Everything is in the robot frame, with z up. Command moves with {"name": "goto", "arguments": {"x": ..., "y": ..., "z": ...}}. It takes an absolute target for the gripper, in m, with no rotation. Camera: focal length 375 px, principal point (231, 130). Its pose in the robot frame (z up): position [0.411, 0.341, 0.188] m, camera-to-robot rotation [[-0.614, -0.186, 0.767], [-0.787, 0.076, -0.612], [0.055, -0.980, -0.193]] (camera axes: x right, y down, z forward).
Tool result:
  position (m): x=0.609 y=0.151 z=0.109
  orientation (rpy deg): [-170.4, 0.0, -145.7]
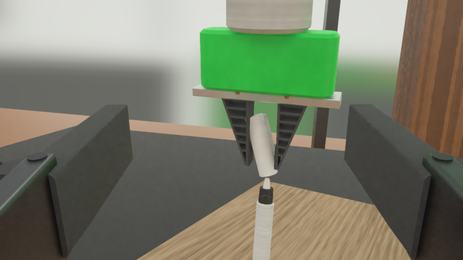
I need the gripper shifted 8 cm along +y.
{"name": "goto", "arguments": {"x": 0.609, "y": 0.231, "z": 0.109}}
